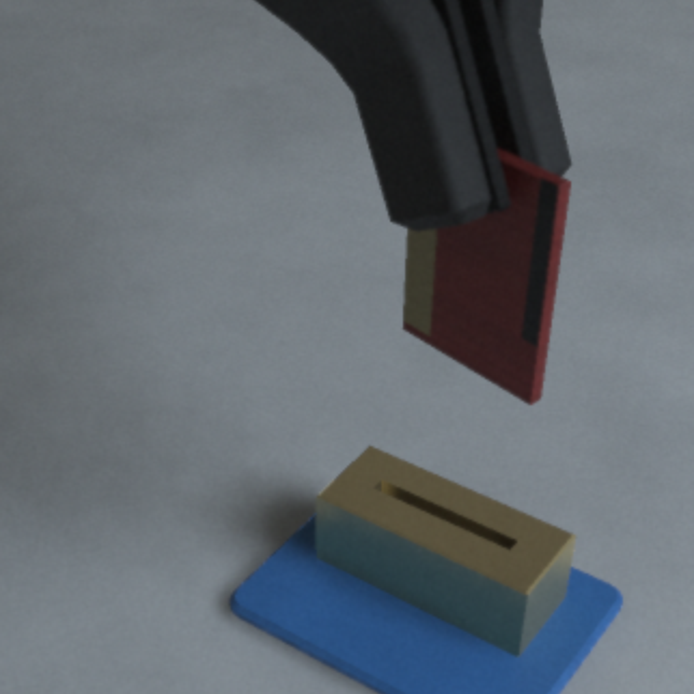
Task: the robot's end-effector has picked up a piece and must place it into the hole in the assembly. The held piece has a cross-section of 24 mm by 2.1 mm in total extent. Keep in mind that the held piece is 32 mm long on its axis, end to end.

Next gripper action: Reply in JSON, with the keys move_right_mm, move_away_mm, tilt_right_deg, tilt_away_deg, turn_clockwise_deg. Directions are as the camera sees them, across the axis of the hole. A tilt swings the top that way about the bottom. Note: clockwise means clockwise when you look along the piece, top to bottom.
{"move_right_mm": -1.8, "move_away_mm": 0.9, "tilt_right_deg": 0, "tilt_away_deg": 0, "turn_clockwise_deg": -13}
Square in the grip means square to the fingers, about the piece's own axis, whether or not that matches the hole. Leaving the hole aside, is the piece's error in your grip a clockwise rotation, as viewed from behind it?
No
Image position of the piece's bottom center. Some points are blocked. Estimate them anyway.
(469, 364)
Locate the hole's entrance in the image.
(443, 513)
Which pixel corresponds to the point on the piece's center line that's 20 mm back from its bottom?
(480, 235)
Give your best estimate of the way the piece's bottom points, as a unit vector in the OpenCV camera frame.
[0.01, 0.75, 0.66]
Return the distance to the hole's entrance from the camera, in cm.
19.6 cm
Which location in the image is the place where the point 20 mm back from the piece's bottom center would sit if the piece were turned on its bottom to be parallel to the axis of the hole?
(480, 235)
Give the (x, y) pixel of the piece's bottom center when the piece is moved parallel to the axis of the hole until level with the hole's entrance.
(455, 518)
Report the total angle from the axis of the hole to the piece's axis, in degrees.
0.0 deg
